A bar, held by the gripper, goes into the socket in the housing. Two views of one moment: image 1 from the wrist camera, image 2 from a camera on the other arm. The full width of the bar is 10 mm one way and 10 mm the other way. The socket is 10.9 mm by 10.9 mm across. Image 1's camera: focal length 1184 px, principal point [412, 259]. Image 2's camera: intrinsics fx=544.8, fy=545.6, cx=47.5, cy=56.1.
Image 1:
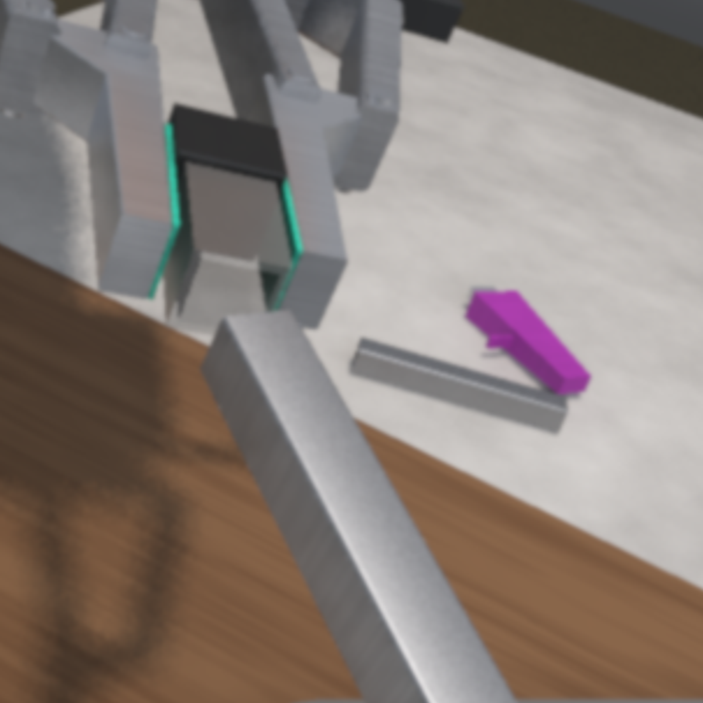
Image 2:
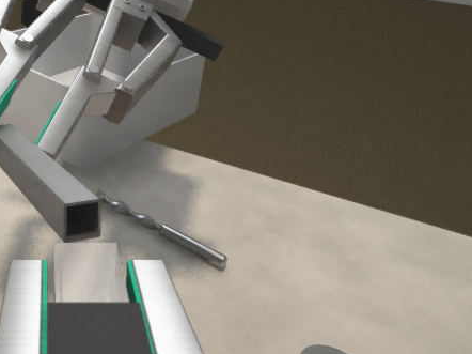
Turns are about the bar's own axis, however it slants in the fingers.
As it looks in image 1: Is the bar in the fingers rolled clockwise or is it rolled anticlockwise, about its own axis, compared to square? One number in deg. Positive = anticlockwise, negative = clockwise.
-27
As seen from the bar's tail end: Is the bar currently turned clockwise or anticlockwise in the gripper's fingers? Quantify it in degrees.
Clockwise, 27°
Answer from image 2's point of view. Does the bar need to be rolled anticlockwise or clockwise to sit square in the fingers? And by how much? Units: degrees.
Clockwise, 27°
